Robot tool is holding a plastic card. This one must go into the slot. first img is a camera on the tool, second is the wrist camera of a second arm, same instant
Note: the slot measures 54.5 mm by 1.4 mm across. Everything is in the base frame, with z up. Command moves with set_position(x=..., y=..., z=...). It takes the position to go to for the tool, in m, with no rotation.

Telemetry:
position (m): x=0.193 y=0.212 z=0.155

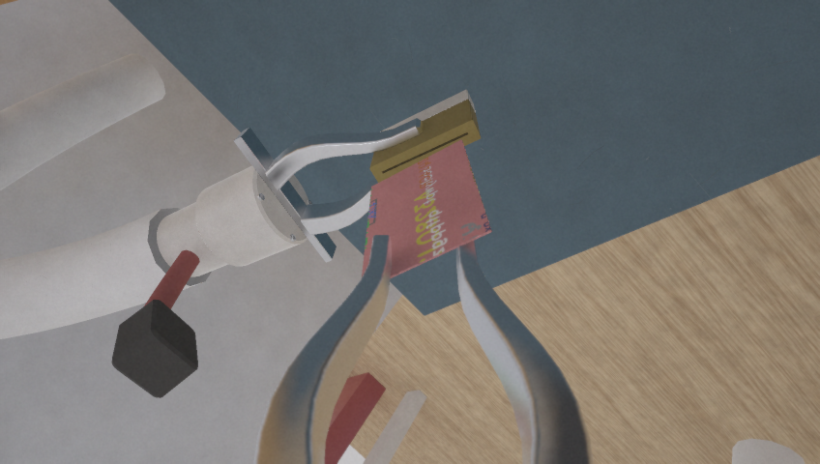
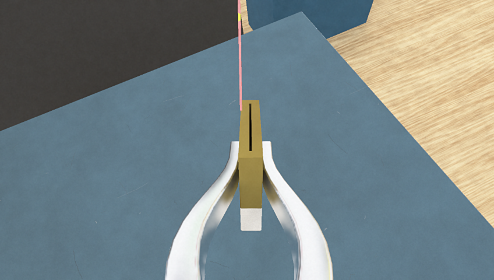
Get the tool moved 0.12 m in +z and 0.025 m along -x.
set_position(x=0.168, y=0.212, z=0.275)
